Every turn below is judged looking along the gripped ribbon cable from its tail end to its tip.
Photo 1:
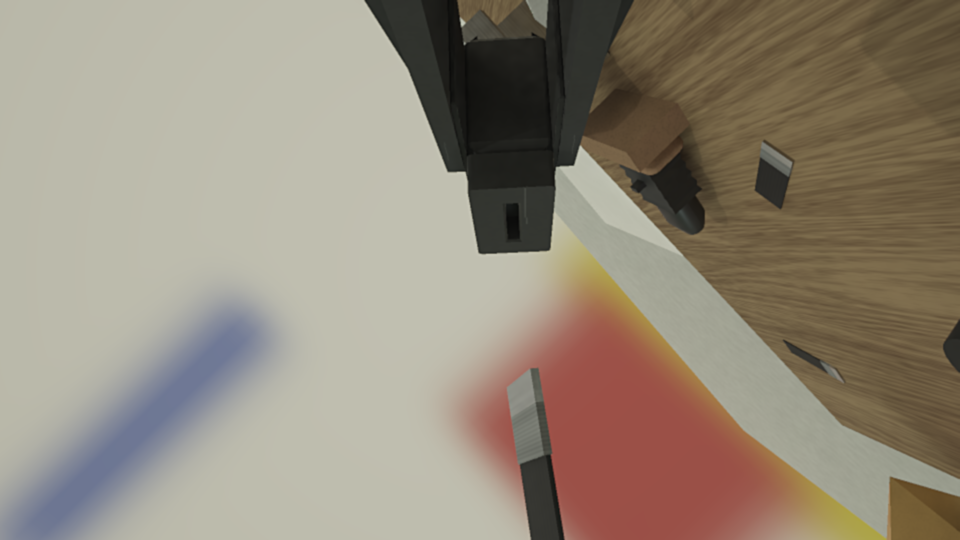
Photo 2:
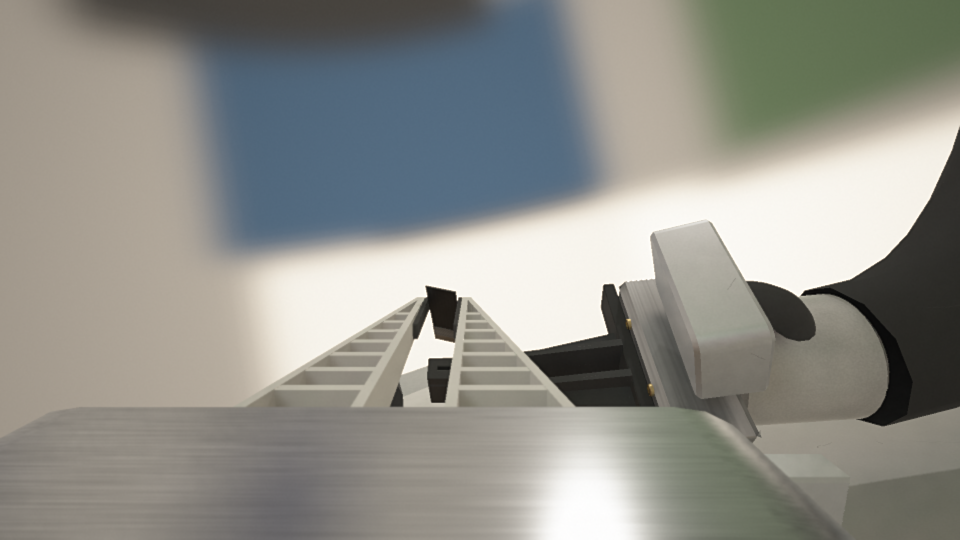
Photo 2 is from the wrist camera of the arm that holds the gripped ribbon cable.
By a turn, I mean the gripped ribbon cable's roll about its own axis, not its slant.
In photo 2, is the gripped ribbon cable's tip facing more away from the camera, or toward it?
away
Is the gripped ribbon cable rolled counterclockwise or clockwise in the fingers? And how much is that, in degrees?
clockwise, 14.8°
